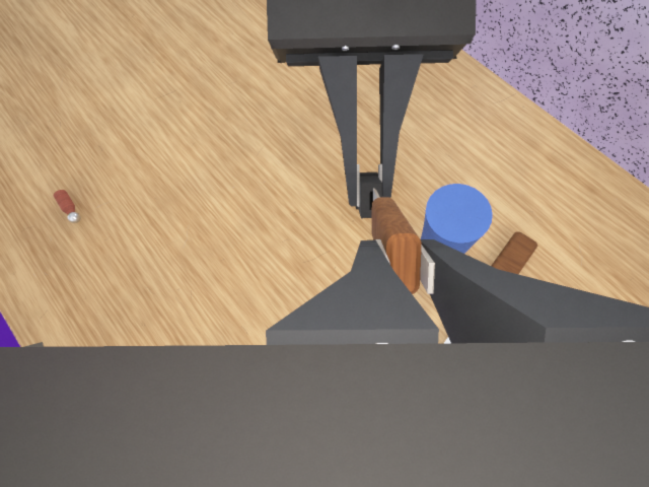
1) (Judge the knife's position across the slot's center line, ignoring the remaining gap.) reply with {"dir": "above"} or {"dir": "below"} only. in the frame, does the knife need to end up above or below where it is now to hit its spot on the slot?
{"dir": "below"}
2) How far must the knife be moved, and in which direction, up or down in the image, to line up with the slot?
5 mm down
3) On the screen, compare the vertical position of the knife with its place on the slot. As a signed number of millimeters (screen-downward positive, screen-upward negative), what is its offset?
-5 mm
